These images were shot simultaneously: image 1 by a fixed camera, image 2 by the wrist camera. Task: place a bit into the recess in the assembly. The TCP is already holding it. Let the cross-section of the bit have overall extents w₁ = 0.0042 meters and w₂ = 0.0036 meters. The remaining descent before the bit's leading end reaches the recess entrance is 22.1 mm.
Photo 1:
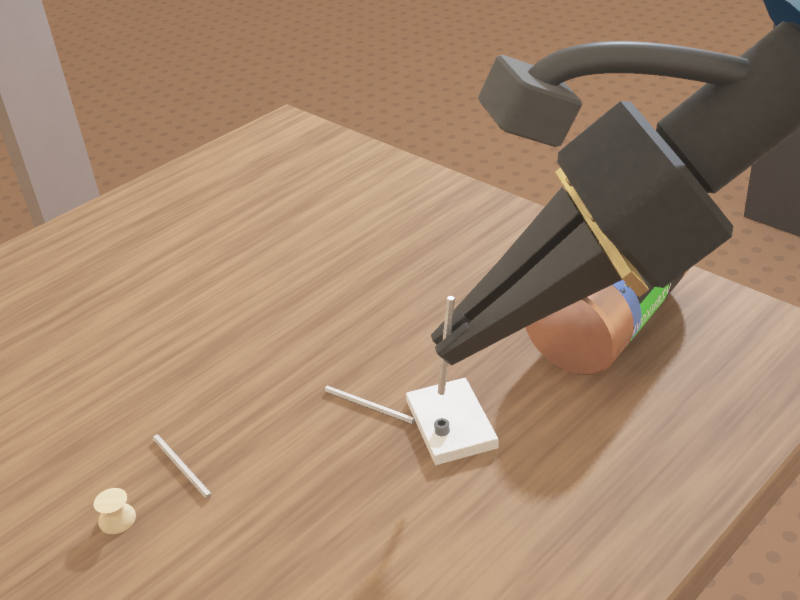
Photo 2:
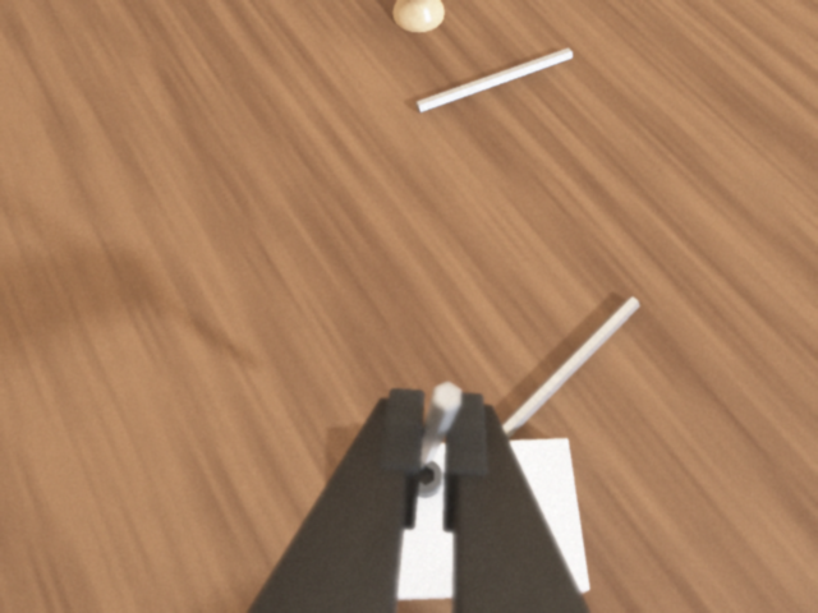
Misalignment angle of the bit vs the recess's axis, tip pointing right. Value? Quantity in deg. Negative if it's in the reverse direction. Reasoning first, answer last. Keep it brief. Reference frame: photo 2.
Tip at (425, 454)
50 mm back along its center line: (441, 411)
If it were straight, that would be at (427, 364)
The difference has a component of 12.8 px right
At about 6.57 px/mm, that's 12.8 / 6.57 = 1.9 mm
Its upper end leans asin(1.9 / 50) = 2° that way, so its tip points left
Answer: -2

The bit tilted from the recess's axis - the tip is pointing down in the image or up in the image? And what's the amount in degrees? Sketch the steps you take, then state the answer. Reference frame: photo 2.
Tip at (425, 454)
50 mm back along its center line: (441, 411)
If it were straight, that would be at (427, 364)
The difference has a component of 45.4 px down in the image
At about 6.17 px/mm, that's 45.4 / 6.17 = 7.4 mm
Its upper end leans asin(7.4 / 50) = 9° that way, so its tip points up in the image
Answer: up, 9°

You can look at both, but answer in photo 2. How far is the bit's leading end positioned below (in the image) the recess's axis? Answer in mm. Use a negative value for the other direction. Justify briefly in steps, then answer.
Tip at (425, 454), recess at (425, 475)
Gap along the axis ≈ 22.1 mm
Pushed straight in, it lands at (425, 479)
Its miss has a component of 3.6 px down in the image
Scale that way ≈ 4.06 px/mm
Offset = 3.6 / 4.06 = 0.9 mm
Answer: +0.9

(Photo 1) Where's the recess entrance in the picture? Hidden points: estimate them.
(441, 423)

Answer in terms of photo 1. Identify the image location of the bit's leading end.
(441, 393)

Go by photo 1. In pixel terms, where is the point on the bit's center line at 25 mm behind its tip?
(445, 355)

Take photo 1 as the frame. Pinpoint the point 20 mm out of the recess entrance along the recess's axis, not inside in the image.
(439, 396)

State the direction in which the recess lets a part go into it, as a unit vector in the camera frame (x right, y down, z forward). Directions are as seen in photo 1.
[0.08, 0.80, 0.60]

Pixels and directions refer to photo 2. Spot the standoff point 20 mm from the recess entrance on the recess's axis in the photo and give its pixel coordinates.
(426, 452)

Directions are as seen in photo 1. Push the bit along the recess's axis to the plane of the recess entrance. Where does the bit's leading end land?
(443, 422)

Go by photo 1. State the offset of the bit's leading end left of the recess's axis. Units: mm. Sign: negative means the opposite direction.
-0.9

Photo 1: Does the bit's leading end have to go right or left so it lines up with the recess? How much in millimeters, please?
left, 0.9 mm
